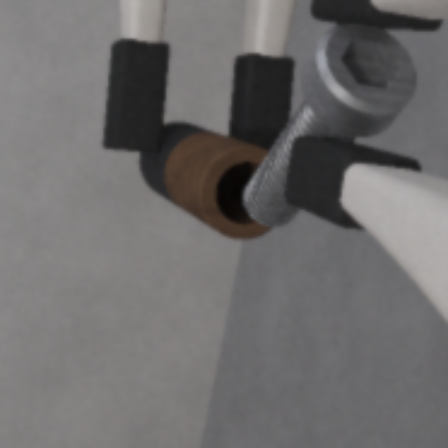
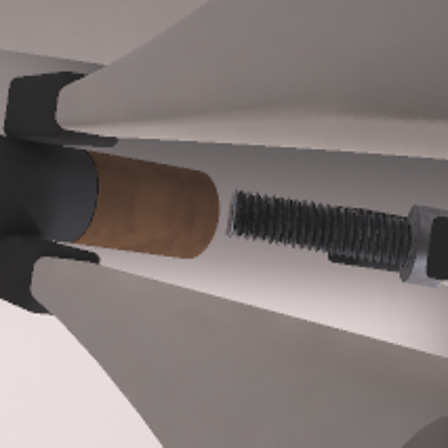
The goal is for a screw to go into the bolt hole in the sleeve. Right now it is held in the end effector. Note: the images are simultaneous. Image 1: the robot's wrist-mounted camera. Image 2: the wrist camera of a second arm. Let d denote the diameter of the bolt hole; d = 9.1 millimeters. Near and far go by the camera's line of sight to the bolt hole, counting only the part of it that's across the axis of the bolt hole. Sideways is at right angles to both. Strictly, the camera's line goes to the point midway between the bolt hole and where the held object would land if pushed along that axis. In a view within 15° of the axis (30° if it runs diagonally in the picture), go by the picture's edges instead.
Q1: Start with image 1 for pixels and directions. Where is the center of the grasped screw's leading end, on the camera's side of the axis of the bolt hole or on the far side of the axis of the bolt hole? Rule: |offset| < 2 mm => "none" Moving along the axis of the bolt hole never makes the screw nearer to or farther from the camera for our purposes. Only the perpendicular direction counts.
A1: none
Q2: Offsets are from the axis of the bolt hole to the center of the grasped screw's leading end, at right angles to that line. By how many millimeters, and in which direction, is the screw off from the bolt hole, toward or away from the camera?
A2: 1.3 mm away from the camera
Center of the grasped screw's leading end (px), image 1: [269, 202]
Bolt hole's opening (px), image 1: [245, 193]
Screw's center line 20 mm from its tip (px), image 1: [321, 131]
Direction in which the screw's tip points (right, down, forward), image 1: [-0.22, 0.45, 0.87]
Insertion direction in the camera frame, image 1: [-0.19, -0.14, 0.97]
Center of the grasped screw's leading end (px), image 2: [230, 212]
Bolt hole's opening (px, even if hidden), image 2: [193, 215]
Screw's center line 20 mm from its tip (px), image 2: [352, 233]
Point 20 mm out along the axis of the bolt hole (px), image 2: [289, 230]
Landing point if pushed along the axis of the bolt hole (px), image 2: [194, 206]
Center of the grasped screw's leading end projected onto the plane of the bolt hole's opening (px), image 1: [254, 195]
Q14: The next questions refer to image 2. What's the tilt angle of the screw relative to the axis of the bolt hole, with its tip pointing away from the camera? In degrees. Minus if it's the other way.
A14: 34
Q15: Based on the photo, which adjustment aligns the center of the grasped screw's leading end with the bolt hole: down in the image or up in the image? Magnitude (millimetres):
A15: 1.3 mm down
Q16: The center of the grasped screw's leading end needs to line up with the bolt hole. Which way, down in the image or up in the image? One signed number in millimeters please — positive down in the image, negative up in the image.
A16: 1.3
